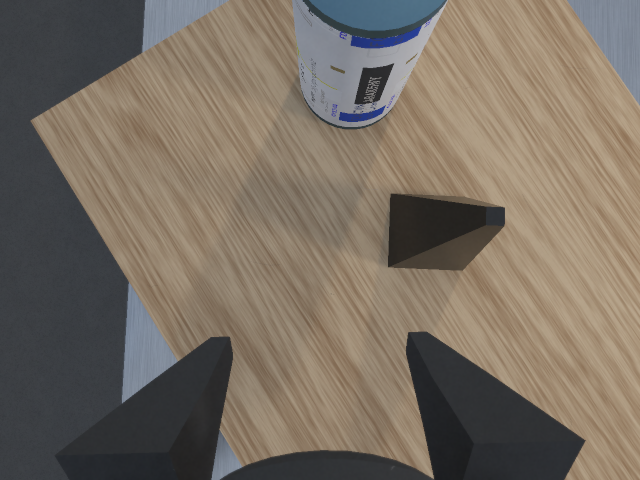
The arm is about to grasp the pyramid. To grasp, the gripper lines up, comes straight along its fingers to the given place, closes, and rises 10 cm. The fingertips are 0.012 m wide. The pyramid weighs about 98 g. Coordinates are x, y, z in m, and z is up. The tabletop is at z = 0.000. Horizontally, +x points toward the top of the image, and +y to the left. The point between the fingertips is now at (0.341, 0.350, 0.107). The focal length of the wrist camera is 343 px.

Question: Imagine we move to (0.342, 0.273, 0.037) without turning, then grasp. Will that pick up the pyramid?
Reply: No.

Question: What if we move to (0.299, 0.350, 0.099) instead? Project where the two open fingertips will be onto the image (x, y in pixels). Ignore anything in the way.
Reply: (235, 444) and (403, 439)

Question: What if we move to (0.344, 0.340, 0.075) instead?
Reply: (267, 323) and (408, 319)

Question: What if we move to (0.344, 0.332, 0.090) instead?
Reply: (281, 330) and (436, 326)
